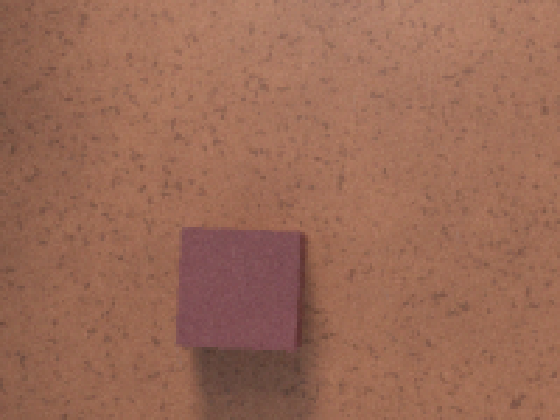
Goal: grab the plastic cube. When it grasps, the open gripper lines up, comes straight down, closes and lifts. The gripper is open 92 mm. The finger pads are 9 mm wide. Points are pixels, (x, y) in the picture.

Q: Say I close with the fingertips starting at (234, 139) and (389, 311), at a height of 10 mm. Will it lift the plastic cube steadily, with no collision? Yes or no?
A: No
